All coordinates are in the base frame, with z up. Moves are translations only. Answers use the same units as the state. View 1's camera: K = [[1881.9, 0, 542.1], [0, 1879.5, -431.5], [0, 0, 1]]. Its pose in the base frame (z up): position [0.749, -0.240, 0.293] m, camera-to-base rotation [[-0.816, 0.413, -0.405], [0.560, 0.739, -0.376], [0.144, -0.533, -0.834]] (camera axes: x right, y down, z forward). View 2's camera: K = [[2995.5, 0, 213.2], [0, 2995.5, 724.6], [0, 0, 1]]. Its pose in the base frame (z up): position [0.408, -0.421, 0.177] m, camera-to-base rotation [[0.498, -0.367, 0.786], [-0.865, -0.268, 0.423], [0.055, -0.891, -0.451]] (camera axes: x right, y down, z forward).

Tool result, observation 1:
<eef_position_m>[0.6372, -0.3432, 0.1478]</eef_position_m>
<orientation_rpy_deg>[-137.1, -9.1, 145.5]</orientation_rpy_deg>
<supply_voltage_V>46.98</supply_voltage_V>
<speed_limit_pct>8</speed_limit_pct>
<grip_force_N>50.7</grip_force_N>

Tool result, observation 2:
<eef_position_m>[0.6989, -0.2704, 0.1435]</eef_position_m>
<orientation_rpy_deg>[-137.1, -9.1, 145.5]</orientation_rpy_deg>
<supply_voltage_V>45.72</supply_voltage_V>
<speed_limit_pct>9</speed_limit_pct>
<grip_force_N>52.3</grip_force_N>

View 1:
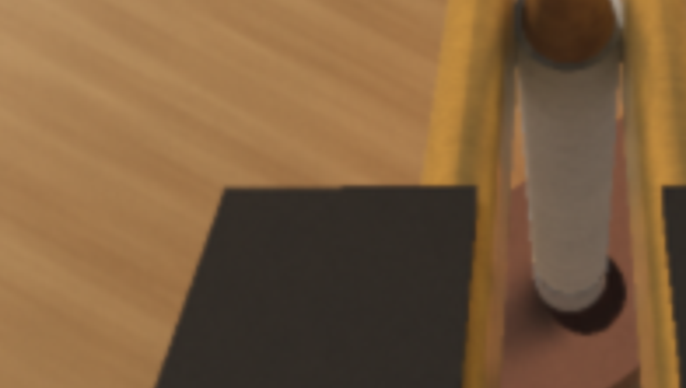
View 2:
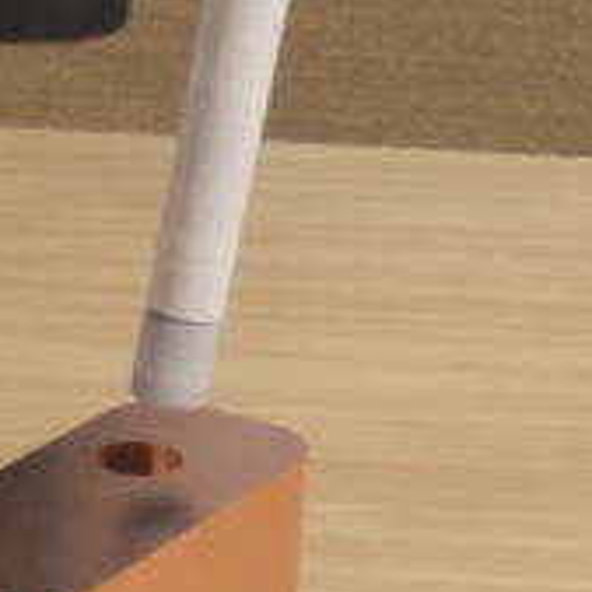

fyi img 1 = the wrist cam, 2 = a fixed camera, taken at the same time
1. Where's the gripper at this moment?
[0.6989, -0.2704, 0.1435]
